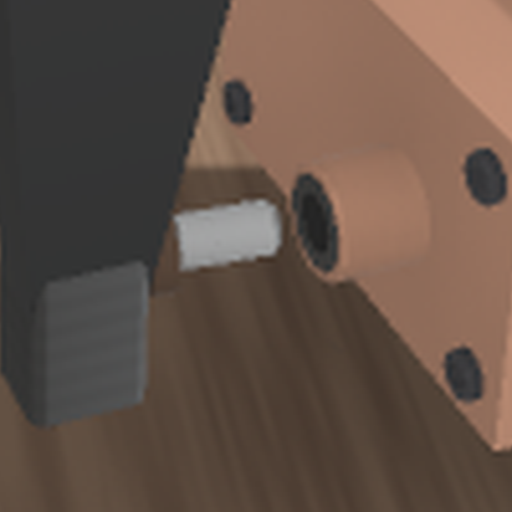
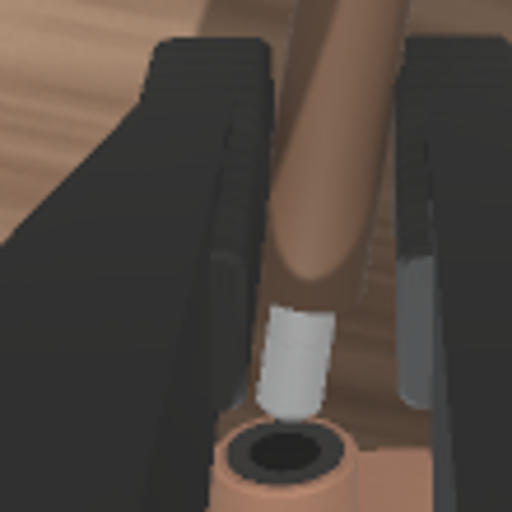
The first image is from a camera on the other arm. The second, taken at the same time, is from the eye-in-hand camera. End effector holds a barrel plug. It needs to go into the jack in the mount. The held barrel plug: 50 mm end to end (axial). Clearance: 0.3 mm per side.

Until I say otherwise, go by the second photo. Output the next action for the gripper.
Swing the barrel plug's back end 9° to the left and 3° toward the viewer, pivoting on its tip. Move the barrel plug 0.6 mm away from the viewer. Then push it straight in.
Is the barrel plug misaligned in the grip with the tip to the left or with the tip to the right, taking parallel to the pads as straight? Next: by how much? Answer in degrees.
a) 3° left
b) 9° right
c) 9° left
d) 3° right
c
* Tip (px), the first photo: (276, 225)
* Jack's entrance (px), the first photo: (315, 223)
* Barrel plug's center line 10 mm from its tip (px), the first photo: (179, 242)
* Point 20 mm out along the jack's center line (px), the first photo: (132, 266)
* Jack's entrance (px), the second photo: (284, 451)
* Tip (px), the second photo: (287, 410)
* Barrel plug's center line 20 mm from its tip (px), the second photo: (323, 186)
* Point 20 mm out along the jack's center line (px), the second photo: (282, 234)
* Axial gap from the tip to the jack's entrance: 4.2 mm
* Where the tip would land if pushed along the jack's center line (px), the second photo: (288, 455)
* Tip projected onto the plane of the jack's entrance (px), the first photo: (314, 216)
